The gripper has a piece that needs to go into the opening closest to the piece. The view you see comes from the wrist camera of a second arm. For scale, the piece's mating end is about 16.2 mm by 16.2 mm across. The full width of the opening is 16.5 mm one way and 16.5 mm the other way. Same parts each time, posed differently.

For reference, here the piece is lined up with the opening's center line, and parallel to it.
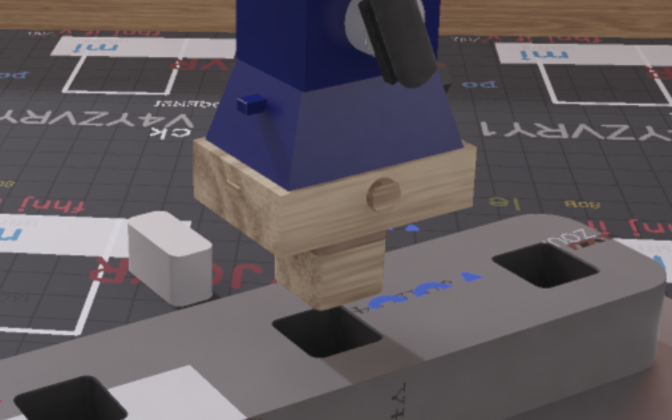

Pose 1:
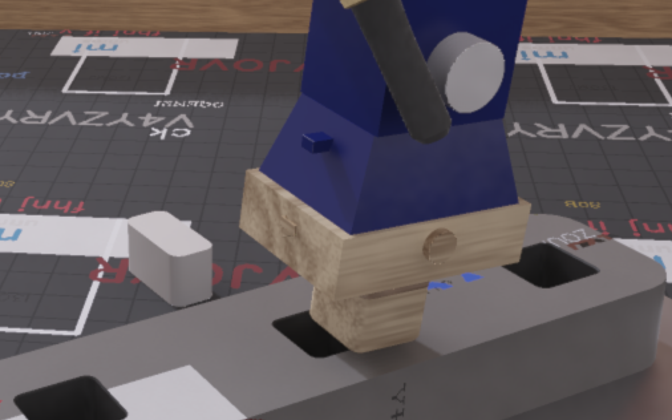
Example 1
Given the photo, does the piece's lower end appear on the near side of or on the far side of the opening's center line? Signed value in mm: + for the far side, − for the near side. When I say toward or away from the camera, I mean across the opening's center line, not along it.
-3.5

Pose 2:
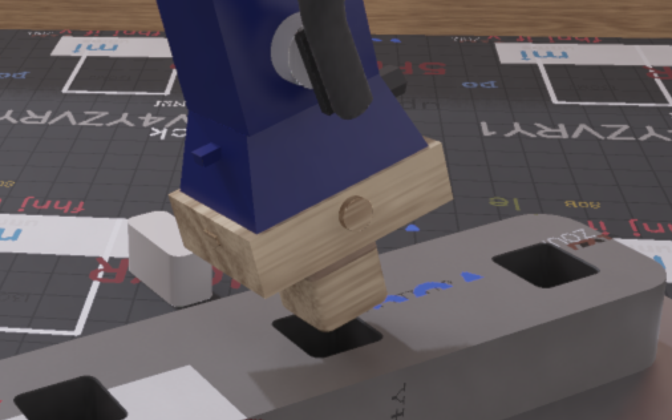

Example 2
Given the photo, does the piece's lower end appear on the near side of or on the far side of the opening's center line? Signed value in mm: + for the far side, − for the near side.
1.0

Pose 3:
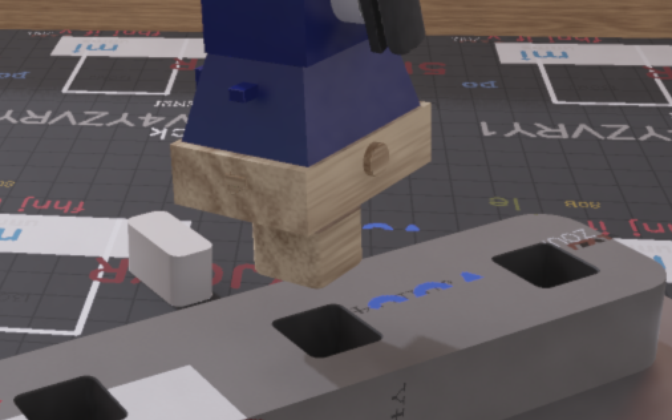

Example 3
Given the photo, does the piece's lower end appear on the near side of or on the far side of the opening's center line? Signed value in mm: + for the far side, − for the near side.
3.0

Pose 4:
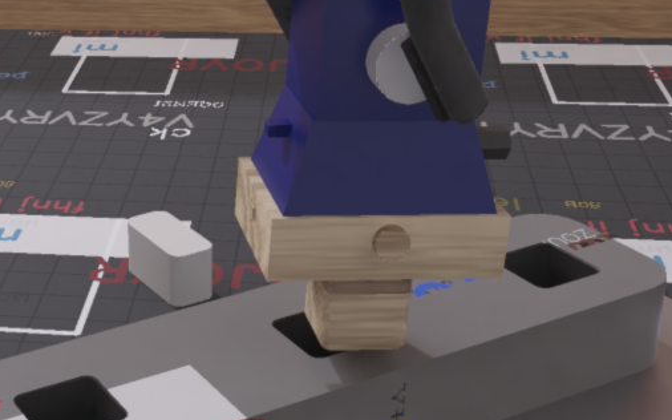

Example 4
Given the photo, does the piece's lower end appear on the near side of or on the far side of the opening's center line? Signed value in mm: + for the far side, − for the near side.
-6.6

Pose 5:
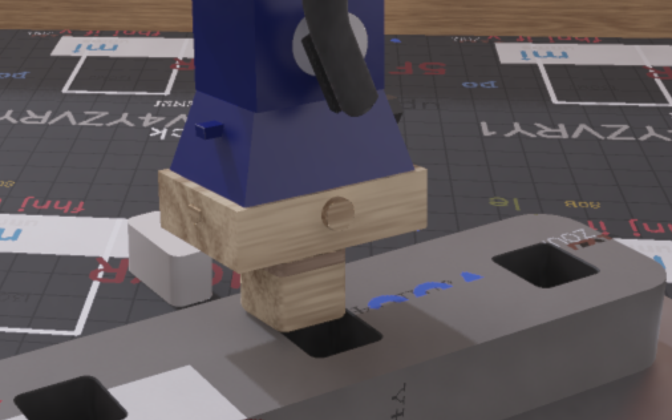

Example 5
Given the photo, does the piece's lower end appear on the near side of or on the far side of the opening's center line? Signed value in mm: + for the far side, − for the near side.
5.0

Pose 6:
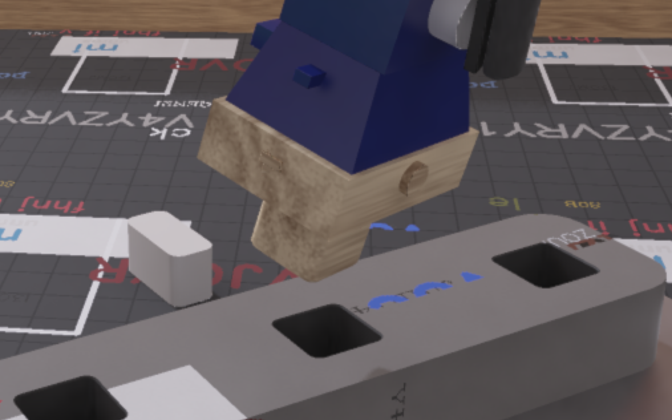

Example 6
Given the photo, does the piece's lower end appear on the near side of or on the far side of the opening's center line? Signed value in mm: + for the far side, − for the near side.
-3.3

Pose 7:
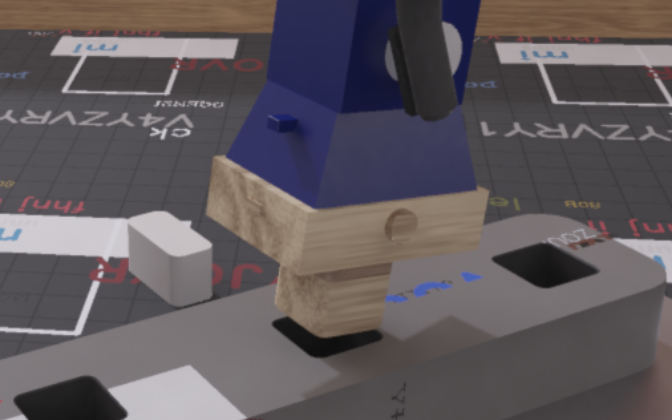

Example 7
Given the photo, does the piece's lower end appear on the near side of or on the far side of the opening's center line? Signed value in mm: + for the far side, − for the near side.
0.0
